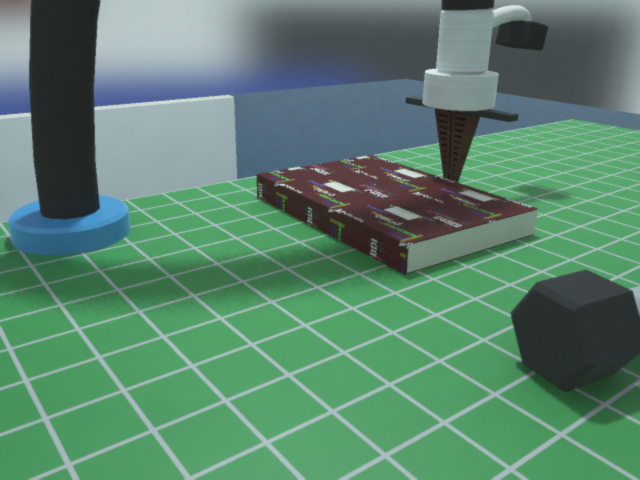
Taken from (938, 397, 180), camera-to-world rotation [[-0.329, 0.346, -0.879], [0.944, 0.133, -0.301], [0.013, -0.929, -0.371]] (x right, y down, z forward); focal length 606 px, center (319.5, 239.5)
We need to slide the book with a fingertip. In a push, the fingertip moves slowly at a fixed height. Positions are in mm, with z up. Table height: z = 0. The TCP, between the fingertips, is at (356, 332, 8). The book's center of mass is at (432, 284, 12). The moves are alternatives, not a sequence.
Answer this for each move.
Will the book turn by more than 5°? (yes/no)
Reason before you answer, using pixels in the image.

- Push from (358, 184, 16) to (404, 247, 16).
Center of mass: (385, 202)
Path: (308, 166) to (353, 184)
The line of the push goes through the center of mass.
That leaves almost no lever to turn it.
Answer: no

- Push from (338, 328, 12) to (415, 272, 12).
Center of mass: (385, 202)
Path: (449, 179) to (376, 194)
Looking along the push, its line passes 21 mm right of the center of mass.
Pushing on the right turns it counterclockwise.
Answer: yes

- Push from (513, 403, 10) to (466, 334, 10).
Center of mass: (385, 202)
Path: (519, 255) to (433, 222)
Looking along the push, its line passes 1 mm left of the center of mass.
That leaves almost no lever to turn it.
Answer: no

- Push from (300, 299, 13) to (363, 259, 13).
Center of mass: (385, 202)
Path: (427, 167) to (377, 178)
Looking along the push, its line passes 59 mm right of the center of mass.
Pushing on the right turns it counterclockwise.
Answer: yes

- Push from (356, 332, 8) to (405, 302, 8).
Center of mass: (385, 202)
Path: (450, 188) to (410, 199)
The line of the push goes through the center of mass.
That leaves almost no lever to turn it.
Answer: no
